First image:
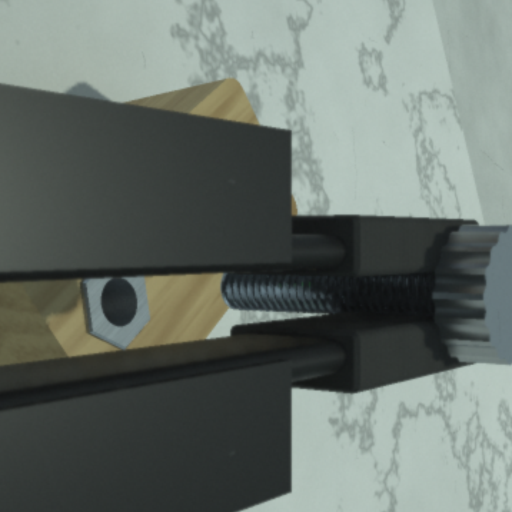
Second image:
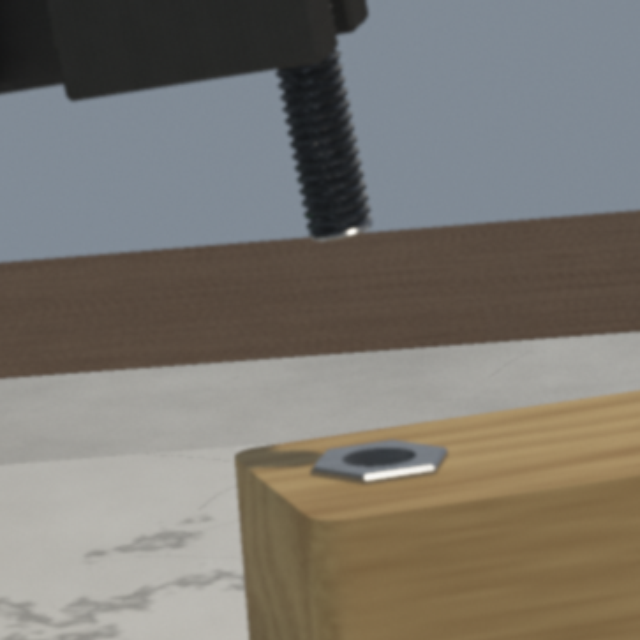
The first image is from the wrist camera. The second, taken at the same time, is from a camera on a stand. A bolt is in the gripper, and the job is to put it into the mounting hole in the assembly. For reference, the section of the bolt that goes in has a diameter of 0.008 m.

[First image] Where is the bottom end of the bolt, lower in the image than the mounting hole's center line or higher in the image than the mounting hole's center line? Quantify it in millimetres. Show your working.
Leading end at (235, 285), mounting hole at (119, 301)
Gap along the axis ≈ 27.5 mm
Pushed straight in, it lands at (107, 301)
Its miss has a component of 1.9 px up in the image
Scale that way ≈ 5.69 px/mm
Offset = 1.9 / 5.69 = 0.3 mm
So: 0.3 mm higher
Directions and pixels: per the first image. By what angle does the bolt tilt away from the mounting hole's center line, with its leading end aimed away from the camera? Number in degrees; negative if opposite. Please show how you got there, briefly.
Leading end at (235, 285)
30 mm back along its center line: (390, 290)
If it were straight, that would be at (398, 266)
The difference has a component of 8.9 px towards the camera
At about 3.12 px/mm, that's 8.9 / 3.12 = 2.9 mm
Its back end leans asin(2.9 / 30) = 6° that way, so its leading end points away from the camera
So: 6
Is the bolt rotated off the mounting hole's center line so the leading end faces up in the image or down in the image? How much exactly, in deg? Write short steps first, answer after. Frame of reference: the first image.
Leading end at (235, 285)
30 mm back along its center line: (390, 290)
If it were straight, that would be at (398, 266)
The difference has a component of 23.3 px down in the image
At about 6.74 px/mm, that's 23.3 / 6.74 = 3.5 mm
Its back end leans asin(3.5 / 30) = 7° that way, so its leading end points up in the image
So: 7° up
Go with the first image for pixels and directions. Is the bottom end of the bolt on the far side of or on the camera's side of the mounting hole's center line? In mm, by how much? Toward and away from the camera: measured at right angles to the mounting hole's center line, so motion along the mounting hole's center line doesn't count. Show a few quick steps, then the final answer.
The first image: leading end at (235, 285), mounting hole at (119, 301)
The second image: leading end at (341, 231), mounting hole at (379, 457)
Let g be the gap along the axis, d the offset away from the first image's camera, and s the offset downward in the first image
s ≈ -0.3 mm
In the first image it looks 18.0 mm out along the axis: 0.72 g + 0.69 d = 18.0
In the second image it looks 26.9 mm out along the axis: 0.97 g - 0.06 d - 0.25 s = 26.9
Solving: g = 27.5 mm, d = -2.6 mm
So: 2.6 mm to the camera's side
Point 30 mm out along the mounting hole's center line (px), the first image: (259, 285)
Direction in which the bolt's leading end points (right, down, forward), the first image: [-0.87, 0.00, 0.49]
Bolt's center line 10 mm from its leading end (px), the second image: (324, 149)
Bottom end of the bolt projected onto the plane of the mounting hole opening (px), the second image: (356, 456)
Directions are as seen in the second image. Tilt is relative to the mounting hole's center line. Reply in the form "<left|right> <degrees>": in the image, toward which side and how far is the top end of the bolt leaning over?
left 7
